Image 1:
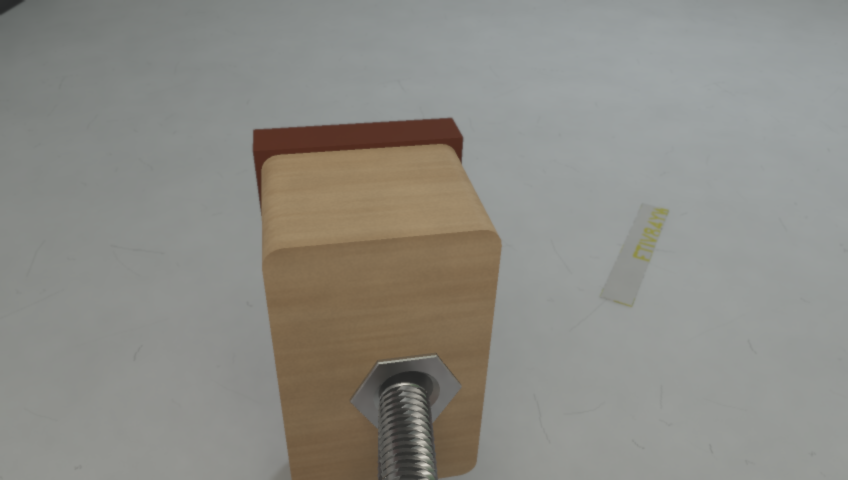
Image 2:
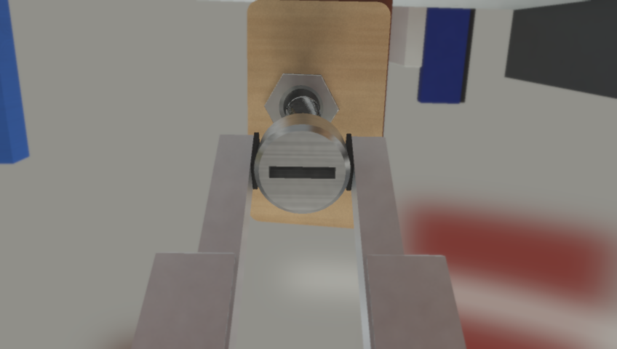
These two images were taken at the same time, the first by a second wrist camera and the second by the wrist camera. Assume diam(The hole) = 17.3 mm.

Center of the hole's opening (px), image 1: (407, 395)
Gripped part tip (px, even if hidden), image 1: (404, 401)
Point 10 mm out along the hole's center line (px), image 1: (413, 420)
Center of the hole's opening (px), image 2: (301, 107)
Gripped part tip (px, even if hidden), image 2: (303, 112)
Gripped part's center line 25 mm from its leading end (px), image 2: (302, 128)
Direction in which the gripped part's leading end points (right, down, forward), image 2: [-0.01, -0.37, 0.93]
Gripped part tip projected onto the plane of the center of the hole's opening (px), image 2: (304, 111)
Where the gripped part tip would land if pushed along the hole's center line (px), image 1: (402, 392)
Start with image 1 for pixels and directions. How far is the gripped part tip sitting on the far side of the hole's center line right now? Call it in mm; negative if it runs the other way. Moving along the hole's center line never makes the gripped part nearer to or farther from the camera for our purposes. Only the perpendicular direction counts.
-1.9
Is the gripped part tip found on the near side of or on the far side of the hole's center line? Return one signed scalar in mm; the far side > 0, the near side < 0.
-1.9
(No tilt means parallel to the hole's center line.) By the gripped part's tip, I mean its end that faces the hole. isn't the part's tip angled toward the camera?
no
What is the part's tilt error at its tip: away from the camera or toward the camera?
The tip is off by 7.4° away from the camera.
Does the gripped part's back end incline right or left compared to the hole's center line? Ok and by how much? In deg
7.2 degrees left
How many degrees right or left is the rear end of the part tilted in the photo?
7.2° left.
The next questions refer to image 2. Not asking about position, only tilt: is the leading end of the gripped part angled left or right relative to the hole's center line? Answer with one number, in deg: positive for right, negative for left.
-8.2
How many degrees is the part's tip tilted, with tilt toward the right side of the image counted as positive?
-8.2°
